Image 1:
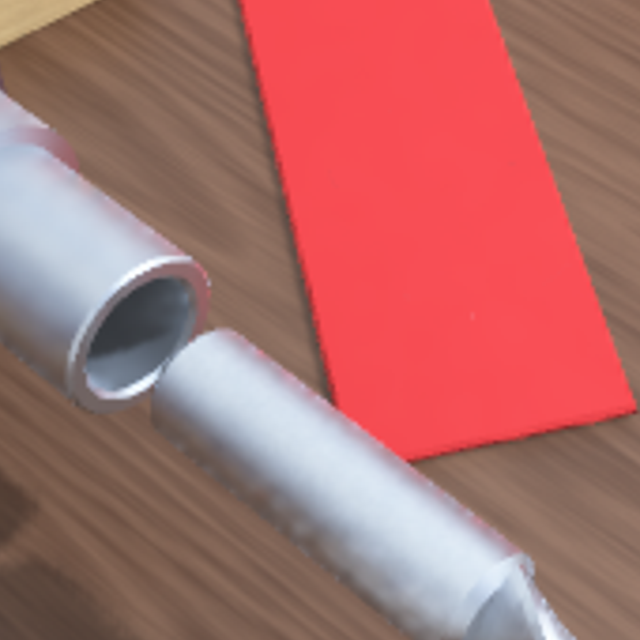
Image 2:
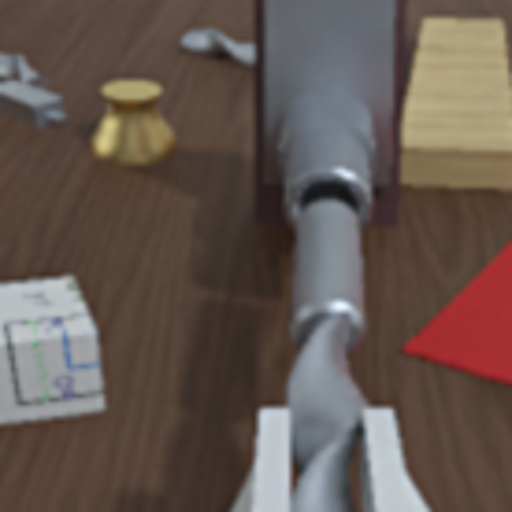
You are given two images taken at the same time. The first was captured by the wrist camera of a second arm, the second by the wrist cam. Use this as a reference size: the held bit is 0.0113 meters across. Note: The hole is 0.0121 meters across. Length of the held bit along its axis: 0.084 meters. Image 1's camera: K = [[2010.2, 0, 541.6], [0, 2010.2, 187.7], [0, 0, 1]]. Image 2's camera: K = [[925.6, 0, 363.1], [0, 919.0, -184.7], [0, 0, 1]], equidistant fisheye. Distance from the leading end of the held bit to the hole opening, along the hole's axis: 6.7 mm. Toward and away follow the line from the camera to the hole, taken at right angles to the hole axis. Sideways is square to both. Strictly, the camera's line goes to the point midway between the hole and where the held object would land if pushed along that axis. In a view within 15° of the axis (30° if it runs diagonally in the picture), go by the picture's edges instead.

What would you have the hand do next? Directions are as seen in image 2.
It's lined up and straight, so slide it straight in.
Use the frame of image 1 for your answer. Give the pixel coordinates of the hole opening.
[142, 337]
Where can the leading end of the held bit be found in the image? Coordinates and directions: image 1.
[190, 376]
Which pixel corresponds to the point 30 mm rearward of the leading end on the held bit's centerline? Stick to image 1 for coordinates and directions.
[428, 565]
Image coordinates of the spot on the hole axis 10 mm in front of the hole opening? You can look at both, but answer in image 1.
[216, 395]
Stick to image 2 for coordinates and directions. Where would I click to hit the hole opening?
[328, 208]
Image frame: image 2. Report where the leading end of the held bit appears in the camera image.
[328, 224]
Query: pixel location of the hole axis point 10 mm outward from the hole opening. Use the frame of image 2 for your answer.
[328, 232]
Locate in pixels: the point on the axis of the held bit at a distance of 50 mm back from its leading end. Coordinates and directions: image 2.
[327, 382]
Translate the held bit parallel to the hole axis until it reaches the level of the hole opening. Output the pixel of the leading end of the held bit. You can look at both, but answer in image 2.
[327, 208]
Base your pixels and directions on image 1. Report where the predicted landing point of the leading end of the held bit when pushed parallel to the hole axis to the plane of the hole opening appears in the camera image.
[142, 338]
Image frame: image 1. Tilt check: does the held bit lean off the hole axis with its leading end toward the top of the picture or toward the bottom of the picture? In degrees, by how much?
0°
